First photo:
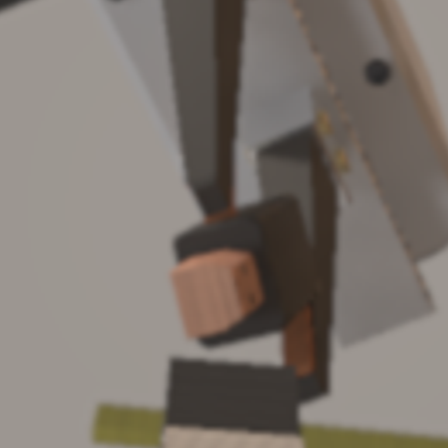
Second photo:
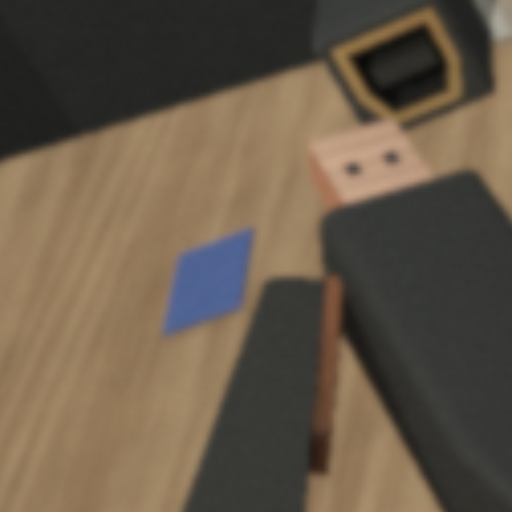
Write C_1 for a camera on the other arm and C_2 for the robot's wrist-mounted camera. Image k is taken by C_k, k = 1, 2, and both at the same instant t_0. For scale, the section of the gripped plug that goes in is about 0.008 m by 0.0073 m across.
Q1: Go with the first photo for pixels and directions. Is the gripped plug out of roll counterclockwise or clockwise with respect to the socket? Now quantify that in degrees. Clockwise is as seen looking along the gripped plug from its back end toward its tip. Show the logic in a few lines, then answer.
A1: Across its tip, its midline runs from (198, 264) to (217, 333)
Matched to the socket, that would run from (212, 264) to (203, 333)
So it's rolled about 22° clockwise
Answer: clockwise, 22°
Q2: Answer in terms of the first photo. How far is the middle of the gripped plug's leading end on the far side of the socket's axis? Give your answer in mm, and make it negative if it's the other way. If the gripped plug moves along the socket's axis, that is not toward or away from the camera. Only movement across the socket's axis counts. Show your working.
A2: The first photo: tip at (207, 299), socket at (226, 415)
The second photo: tip at (352, 161), socket at (404, 70)
Let g be the gap along the axis, d the offset away from the first photo's camera, and s the offset to the right in the first photo
s ≈ -2.1 mm
In the first photo it looks 13.0 mm out along the axis: 0.55 g - 0.84 d - 0.01 s = 13.0
In the second photo it looks -4.3 mm across the axis (right is positive): 0.92 d + 0.4 s = -4.3
Solving: g = 17.9 mm, d = -3.8 mm
Answer: -3.8
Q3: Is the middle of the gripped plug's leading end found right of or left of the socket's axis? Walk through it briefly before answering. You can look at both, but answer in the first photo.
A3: Tip at (207, 299), socket at (226, 415)
Gap along the axis ≈ 17.9 mm
Pushed straight in, it lands at (206, 384)
Its miss has a component of 20.1 px left
Scale that way ≈ 9.72 px/mm
Offset = 20.1 / 9.72 = 2.1 mm
Answer: left
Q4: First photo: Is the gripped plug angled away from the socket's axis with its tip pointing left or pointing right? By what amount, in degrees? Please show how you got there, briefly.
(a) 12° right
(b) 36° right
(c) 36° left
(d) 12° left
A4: Tip at (207, 299)
30 mm back along its center line: (255, 263)
If it were straight, that would be at (209, 185)
The difference has a component of 46.2 px right
At about 7.73 px/mm, that's 46.2 / 7.73 = 6.0 mm
Its back end leans asin(6.0 / 30) = 12° that way, so its tip points left
Answer: d
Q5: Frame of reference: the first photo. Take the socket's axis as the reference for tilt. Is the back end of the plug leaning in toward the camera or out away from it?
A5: away
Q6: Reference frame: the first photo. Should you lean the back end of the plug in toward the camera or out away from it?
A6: toward
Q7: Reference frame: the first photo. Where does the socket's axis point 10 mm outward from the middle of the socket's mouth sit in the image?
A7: (226, 364)
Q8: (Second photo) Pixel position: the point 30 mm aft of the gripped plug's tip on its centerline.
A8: (486, 371)
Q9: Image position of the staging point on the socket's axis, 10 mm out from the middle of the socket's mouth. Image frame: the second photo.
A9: (402, 122)
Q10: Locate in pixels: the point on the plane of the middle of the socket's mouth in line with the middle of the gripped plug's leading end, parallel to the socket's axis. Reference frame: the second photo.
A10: (360, 65)
